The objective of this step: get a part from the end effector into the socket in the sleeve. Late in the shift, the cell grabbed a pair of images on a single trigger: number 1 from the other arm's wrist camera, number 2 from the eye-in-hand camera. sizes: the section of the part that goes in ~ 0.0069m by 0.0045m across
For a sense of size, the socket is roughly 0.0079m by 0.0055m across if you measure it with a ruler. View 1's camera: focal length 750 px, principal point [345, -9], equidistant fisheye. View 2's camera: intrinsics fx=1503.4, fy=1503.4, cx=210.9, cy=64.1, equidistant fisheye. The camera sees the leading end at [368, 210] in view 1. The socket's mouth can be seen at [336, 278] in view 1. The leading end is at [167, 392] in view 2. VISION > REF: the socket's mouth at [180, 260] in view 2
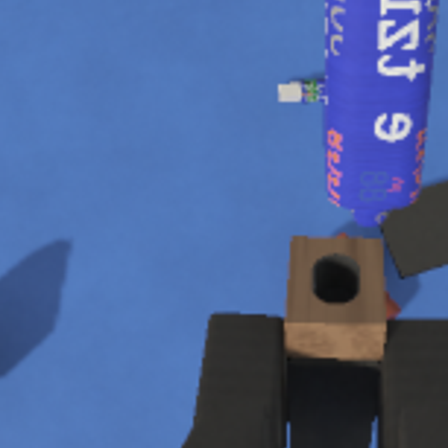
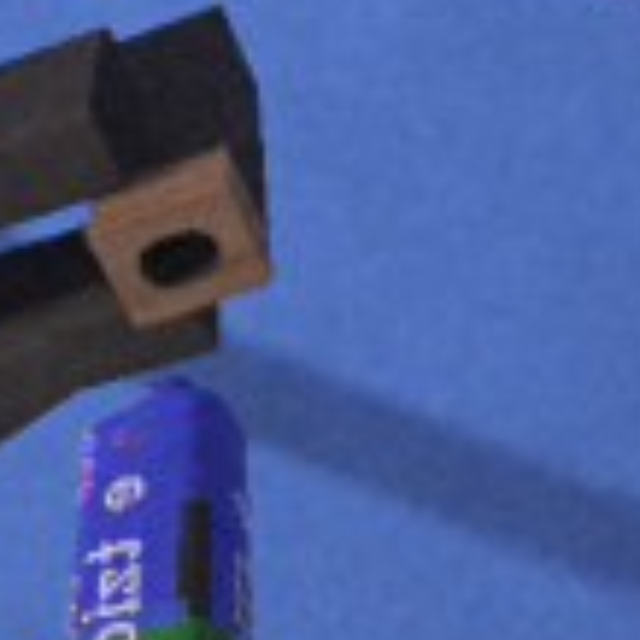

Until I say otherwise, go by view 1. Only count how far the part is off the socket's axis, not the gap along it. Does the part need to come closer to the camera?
No.

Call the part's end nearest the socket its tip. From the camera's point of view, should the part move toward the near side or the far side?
Toward the far side.

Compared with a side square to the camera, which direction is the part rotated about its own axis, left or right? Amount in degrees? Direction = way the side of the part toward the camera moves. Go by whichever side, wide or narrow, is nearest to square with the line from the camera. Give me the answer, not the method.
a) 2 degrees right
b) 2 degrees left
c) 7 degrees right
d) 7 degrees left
c

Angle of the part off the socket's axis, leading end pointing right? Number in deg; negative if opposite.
1

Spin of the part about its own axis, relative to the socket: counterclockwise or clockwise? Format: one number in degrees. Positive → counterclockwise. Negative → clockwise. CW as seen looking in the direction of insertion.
3
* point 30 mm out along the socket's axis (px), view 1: [343, 86]
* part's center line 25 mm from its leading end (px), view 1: [377, 13]
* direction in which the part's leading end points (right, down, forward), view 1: [-0.02, 0.88, 0.47]
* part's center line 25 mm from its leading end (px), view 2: [160, 599]
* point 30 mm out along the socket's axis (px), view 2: [177, 477]
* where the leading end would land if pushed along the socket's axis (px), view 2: [169, 292]
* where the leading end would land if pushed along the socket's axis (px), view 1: [361, 294]
